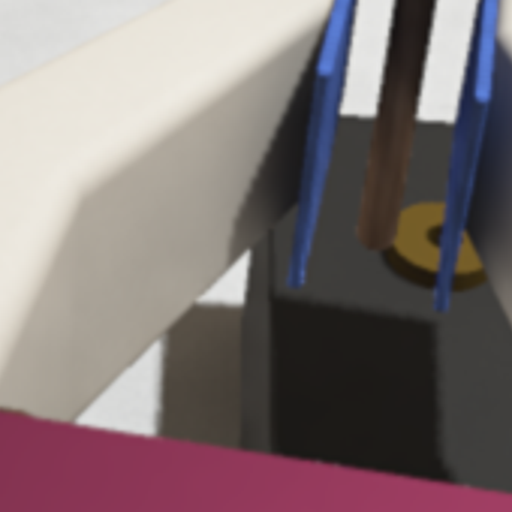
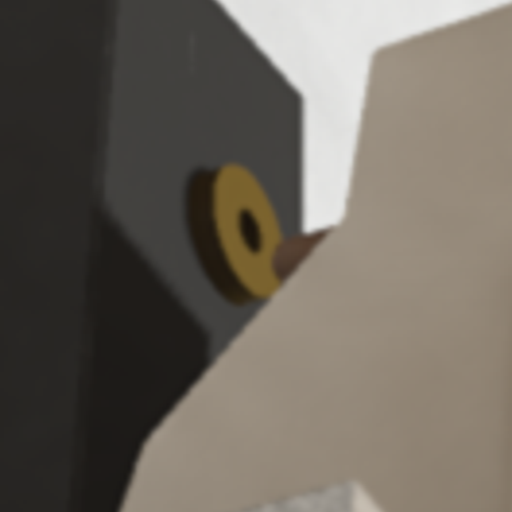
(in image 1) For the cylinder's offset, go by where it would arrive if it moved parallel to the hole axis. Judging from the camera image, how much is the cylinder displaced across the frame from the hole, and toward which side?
7 mm toward the left
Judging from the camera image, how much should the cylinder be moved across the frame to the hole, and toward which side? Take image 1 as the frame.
7 mm toward the right
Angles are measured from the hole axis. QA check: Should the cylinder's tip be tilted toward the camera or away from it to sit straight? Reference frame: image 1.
The tip should be tilted 2° toward the camera.
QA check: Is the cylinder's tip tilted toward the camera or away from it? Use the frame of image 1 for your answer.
The tip is tilted 2° away from the camera.
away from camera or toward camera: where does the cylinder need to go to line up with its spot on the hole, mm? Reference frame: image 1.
away from camera, 14 mm
